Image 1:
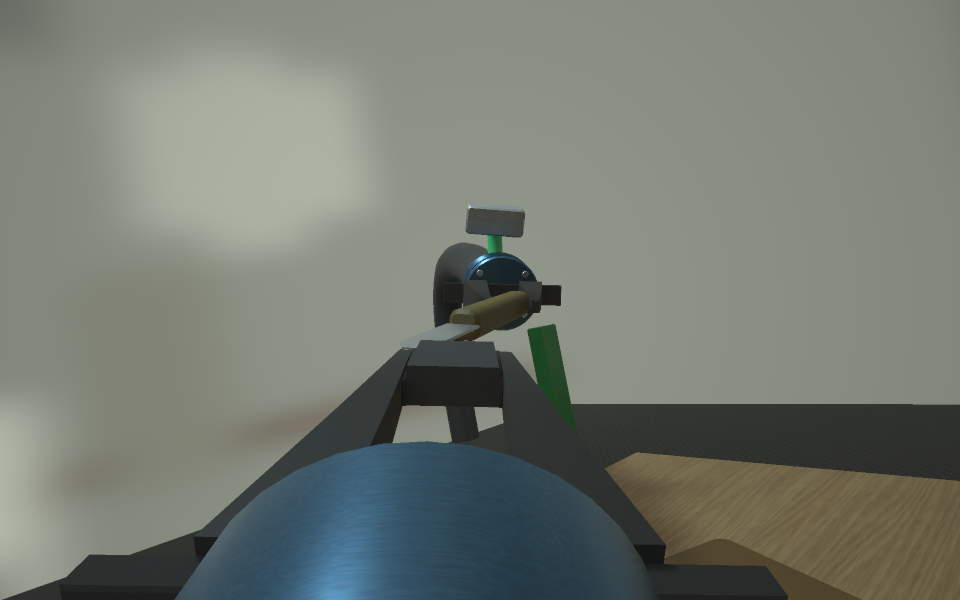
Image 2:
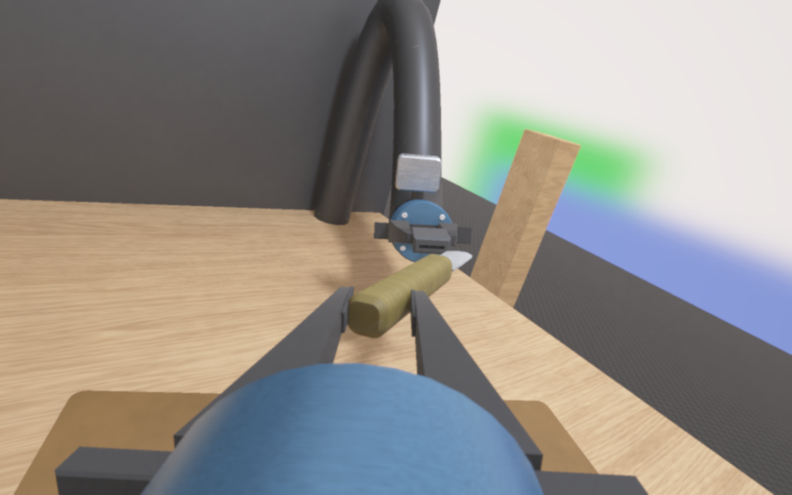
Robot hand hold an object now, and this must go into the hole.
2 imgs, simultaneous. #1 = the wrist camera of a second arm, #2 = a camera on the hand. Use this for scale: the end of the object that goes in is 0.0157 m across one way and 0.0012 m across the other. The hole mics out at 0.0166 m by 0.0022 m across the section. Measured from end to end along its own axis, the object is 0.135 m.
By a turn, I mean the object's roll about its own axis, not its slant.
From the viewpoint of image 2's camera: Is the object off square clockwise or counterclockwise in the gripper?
clockwise
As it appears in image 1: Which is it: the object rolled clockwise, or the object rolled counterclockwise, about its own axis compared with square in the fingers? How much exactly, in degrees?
counterclockwise, 2°
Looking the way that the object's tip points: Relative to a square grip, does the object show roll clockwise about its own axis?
yes
